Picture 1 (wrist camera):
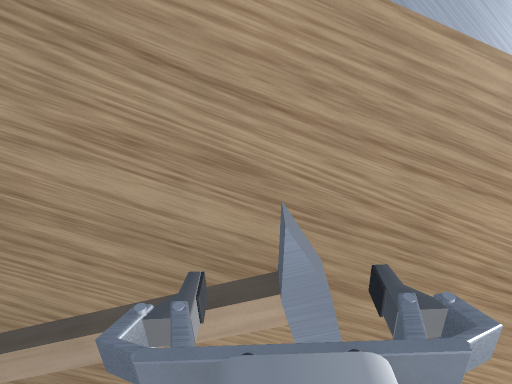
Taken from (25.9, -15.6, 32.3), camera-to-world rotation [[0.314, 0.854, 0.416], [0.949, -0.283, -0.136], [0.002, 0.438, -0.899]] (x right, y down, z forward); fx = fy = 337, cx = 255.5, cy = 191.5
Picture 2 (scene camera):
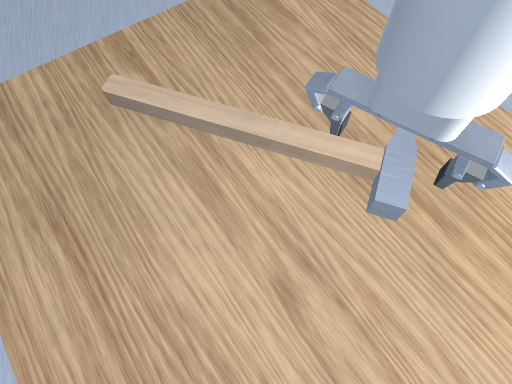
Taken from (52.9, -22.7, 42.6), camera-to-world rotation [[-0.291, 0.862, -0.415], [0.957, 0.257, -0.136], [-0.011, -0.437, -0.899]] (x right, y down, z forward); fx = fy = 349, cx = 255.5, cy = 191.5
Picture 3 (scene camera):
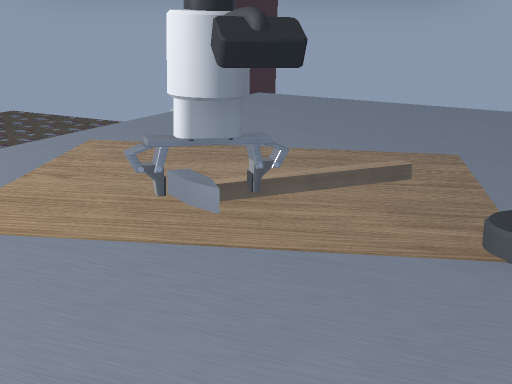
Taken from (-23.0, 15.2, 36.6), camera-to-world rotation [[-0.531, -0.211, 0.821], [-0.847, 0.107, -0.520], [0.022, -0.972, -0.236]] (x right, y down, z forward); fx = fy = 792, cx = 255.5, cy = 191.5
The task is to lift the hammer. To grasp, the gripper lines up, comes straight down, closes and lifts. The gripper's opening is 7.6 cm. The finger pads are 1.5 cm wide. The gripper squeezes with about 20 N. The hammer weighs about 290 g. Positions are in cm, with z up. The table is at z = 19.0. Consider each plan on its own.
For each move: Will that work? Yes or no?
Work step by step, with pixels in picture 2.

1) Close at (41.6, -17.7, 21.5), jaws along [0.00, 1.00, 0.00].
Open fingertips: (324, 189) and (440, 219)
Their height above the table: 2.5 cm
Way in: clear.
Between the pads: nothing. They close 0.3 cm short of it.
Answer: No

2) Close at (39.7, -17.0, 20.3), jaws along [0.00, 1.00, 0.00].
Open fingertips: (337, 177) and (445, 204)
Their height above the table: 1.3 cm
Way in: clear.
The fingers overlap it by 0.9 cm from their tips.
Width at the pads: 2.2 cm
Once gripped, the pads press on it head-on.
Weight: about 290 g
Center of mass: (367, 163), 2.7 cm horizontally from the middle of where it's gripped
The pads can hold that.
Answer: Yes

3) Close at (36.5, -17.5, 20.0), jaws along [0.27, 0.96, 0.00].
Open fingertips: (342, 131) and (436, 176)
Their height above the table: 1.0 cm
Way in: clear.
The fingers overlap it by 1.1 cm from their tips.
Width at the pads: 2.3 cm
Once gripped, the pads press on it about 10° from head-on.
Weight: about 290 g
Center of mass: (367, 163), 1.9 cm horizontally from the middle of where it's gripped
The pads can hold that.
Answer: Yes

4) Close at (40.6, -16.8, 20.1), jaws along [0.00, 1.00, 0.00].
Open fingertips: (336, 190) and (445, 218)
Their height above the table: 1.1 cm
Way in: clear.
The fingers overlap it by 1.1 cm from their tips.
Width at the pads: 2.1 cm
Once gripped, the pads press on it head-on.
Weight: about 290 g
Center of mass: (367, 163), 3.5 cm horizontally from the middle of where it's gripped
The pads can hold that.
Answer: Yes

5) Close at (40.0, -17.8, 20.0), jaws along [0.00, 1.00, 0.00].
Open fingertips: (324, 179) and (430, 206)
Their height above the table: 1.0 cm
Way in: clear.
The fingers overlap it by 1.2 cm from their tips.
Width at the pads: 2.2 cm
Once gripped, the pads press on it head-on.
Weight: about 290 g
Center of mass: (367, 163), 2.9 cm horizontally from the middle of where it's gripped
The pads can hold that.
Answer: Yes
